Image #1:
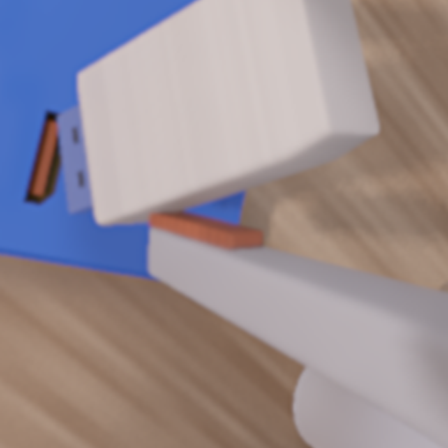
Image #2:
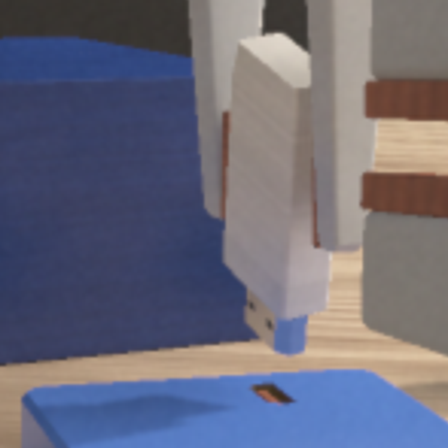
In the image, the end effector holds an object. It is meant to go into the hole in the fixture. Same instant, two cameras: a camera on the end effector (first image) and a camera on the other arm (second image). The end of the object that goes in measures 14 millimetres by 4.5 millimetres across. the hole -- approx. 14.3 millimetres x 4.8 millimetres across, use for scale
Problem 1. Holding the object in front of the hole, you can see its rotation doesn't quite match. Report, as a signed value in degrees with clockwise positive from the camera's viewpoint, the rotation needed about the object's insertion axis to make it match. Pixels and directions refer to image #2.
+13 degrees
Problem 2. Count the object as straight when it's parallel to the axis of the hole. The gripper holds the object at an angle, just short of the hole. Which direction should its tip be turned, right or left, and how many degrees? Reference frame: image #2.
Right, 2 degrees
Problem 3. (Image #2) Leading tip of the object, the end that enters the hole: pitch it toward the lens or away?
Toward the lens
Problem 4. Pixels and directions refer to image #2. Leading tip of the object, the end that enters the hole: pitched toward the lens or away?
Away
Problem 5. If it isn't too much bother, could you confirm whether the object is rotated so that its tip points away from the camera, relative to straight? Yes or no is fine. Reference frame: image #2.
Yes
